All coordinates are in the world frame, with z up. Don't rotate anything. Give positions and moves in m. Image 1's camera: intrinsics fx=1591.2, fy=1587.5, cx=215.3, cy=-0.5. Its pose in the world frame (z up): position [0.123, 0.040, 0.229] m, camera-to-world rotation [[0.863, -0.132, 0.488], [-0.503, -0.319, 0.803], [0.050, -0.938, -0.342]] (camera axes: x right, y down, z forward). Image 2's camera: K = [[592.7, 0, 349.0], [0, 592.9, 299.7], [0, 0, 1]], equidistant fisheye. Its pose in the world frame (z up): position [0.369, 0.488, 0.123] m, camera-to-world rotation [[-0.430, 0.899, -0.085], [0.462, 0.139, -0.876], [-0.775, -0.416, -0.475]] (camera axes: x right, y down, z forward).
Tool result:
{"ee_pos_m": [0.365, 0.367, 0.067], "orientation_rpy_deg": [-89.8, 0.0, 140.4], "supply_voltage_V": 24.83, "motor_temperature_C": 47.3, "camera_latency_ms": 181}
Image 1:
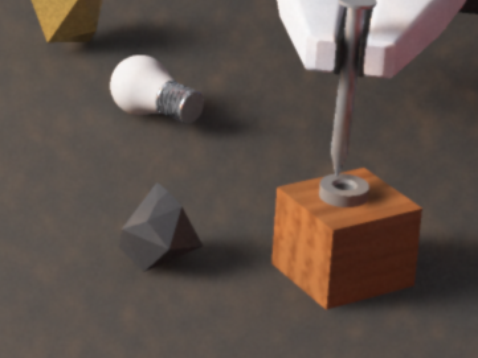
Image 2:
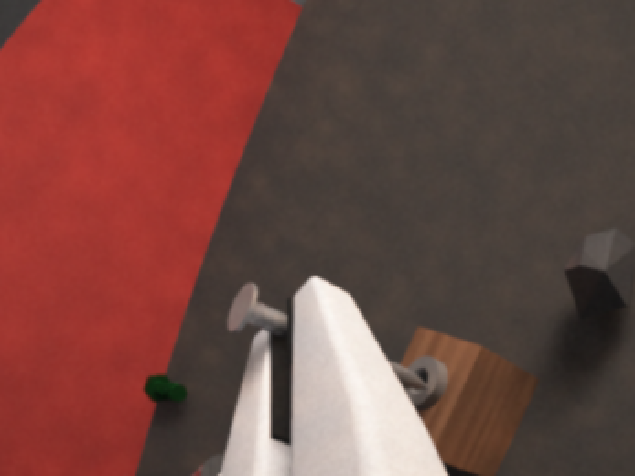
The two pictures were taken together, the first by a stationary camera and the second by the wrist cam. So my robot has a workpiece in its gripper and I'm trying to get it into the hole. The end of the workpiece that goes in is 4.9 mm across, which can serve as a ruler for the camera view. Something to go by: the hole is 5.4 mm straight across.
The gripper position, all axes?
[0.365, 0.367, 0.067]
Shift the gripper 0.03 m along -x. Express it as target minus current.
[-0.030, 0.000, 0.000]
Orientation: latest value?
[-89.8, 0.0, 140.4]
